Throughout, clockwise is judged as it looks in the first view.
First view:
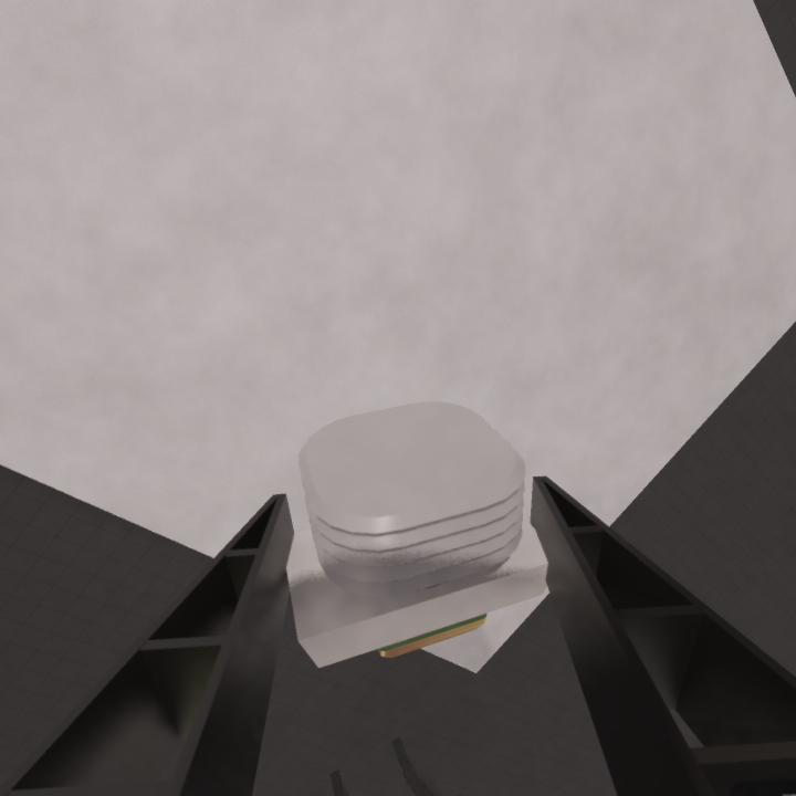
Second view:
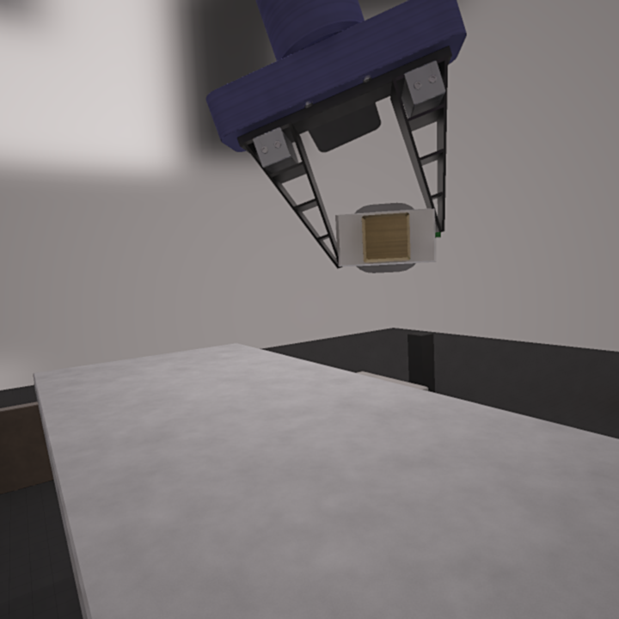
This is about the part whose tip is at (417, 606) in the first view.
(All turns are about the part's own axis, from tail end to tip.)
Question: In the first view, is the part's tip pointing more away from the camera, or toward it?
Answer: Away

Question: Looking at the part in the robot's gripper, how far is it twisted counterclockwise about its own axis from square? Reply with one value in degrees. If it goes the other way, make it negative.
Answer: +16

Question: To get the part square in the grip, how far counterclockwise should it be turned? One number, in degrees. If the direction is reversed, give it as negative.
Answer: -16
